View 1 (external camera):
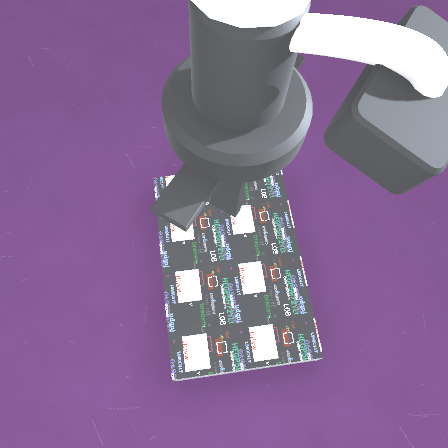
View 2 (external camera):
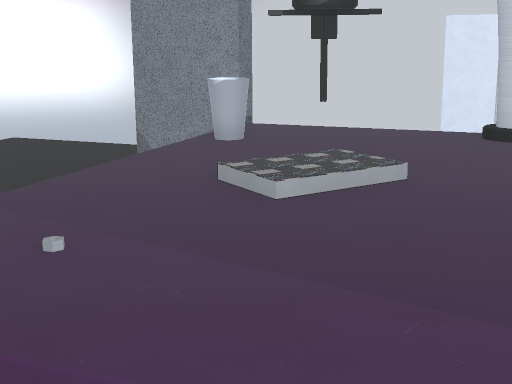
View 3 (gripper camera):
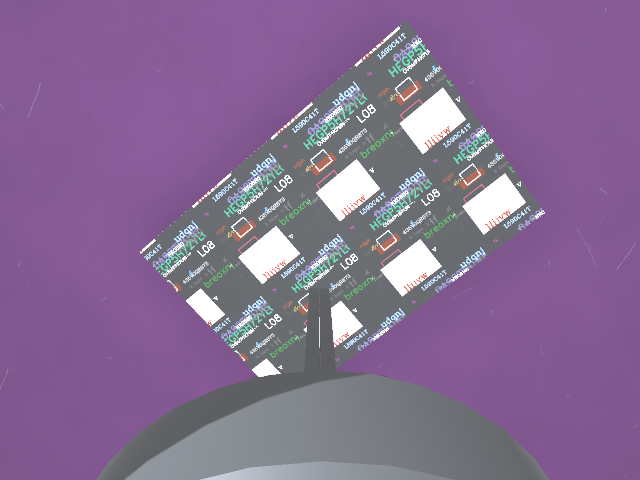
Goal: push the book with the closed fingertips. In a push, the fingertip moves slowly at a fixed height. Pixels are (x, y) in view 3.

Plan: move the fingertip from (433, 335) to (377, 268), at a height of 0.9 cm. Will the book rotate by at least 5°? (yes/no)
no
